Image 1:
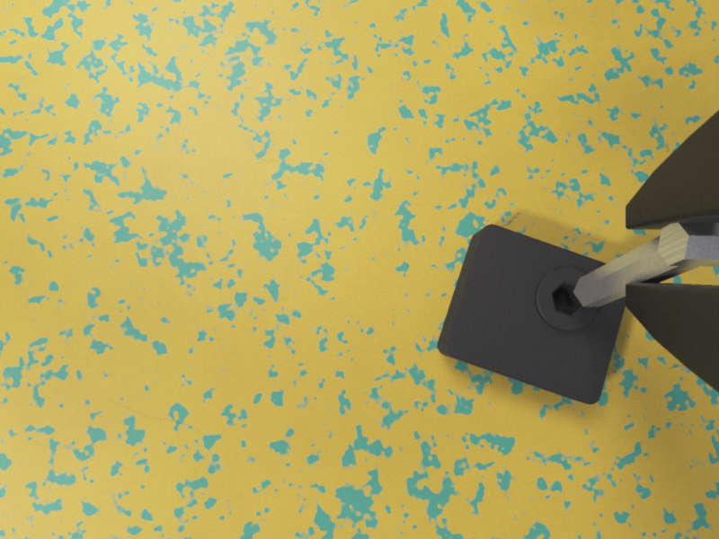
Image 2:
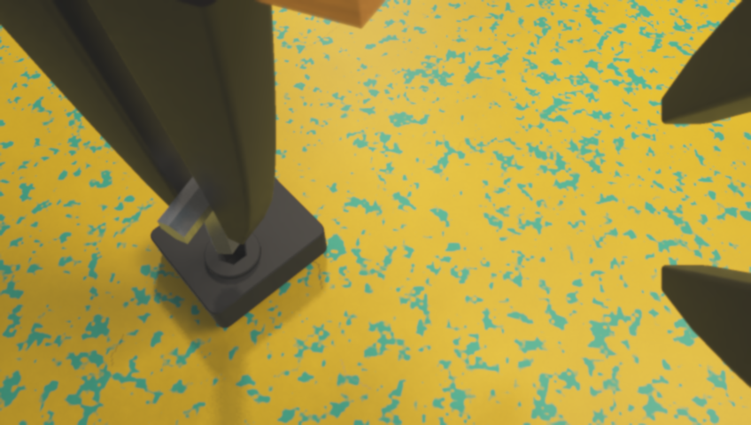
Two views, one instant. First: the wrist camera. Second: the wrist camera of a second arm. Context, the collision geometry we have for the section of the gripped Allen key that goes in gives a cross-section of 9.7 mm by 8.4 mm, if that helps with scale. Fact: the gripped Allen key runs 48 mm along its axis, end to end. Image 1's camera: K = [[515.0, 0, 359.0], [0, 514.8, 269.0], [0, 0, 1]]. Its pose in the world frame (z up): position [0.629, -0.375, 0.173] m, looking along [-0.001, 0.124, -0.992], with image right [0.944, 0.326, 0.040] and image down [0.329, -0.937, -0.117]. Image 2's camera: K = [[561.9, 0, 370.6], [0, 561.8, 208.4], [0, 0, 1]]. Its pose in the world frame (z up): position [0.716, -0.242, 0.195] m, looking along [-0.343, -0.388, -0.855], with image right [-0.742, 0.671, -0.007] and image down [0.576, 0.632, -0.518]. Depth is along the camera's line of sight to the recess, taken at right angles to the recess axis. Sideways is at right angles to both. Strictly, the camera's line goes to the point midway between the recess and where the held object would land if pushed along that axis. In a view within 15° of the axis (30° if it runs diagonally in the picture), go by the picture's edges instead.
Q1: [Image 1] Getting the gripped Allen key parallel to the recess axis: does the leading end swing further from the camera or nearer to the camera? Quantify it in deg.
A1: further, 5°
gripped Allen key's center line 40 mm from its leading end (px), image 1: (684, 248)
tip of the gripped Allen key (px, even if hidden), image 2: (226, 242)
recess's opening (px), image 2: (232, 251)
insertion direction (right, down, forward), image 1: [-0.04, 0.12, 0.99]
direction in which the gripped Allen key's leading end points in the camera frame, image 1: [-0.10, 0.28, 0.95]
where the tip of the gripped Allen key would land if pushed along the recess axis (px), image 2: (232, 255)
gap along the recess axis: 9.7 mm
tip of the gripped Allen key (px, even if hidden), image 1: (588, 292)
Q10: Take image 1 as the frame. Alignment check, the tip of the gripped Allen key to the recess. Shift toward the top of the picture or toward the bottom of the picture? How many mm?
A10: down, 1.0 mm
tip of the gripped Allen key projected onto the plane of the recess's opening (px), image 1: (573, 295)
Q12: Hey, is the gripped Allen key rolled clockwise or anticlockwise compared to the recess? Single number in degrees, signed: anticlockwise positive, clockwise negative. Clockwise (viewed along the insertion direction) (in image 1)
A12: 19
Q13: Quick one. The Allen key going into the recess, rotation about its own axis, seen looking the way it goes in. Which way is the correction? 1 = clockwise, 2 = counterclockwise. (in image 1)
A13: 1
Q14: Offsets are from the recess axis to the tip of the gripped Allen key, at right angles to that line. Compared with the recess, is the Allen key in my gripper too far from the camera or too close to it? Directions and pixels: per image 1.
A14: It's too far from the camera.
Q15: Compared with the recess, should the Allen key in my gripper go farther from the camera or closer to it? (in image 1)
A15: It should go closer to the camera.
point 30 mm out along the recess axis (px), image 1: (621, 291)
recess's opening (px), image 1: (568, 299)
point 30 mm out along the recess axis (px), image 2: (210, 207)
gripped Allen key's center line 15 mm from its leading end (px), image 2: (220, 226)
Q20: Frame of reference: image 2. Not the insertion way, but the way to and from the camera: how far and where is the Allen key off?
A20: 1.7 mm too close to the camera
